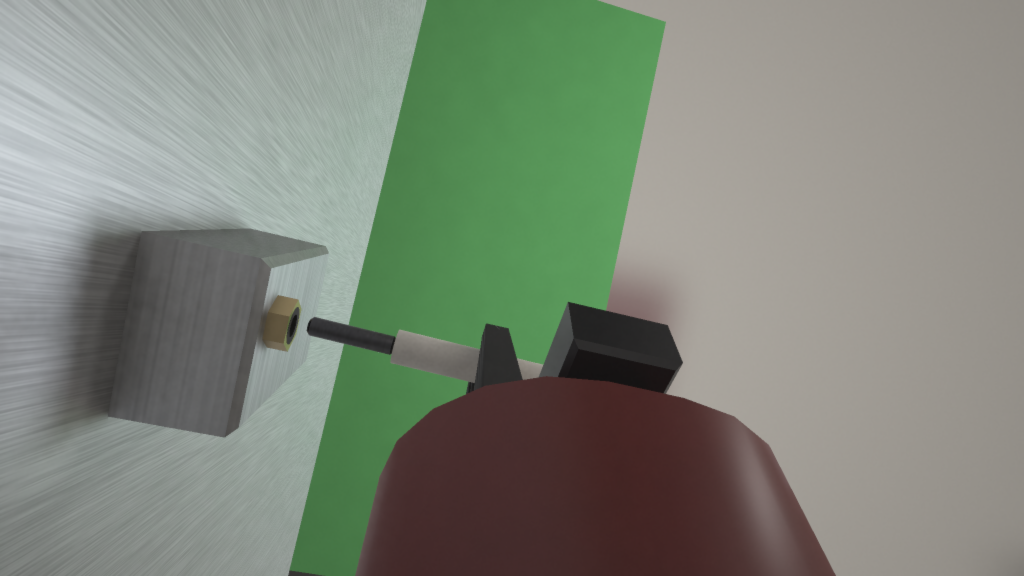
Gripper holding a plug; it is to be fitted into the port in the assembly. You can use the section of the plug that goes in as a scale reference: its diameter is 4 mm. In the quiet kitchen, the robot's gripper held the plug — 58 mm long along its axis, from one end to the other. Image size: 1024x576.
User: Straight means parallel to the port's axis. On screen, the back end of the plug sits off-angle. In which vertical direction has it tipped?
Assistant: Down
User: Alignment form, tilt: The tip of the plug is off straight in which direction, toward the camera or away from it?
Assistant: The tip is off straight by 3° away from the camera.
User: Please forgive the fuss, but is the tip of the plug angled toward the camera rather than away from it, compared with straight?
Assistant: No
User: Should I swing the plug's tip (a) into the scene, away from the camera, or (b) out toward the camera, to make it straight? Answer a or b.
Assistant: b
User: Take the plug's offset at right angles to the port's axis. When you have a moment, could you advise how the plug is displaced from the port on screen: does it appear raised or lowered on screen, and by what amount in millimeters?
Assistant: Raised, 0.7 mm
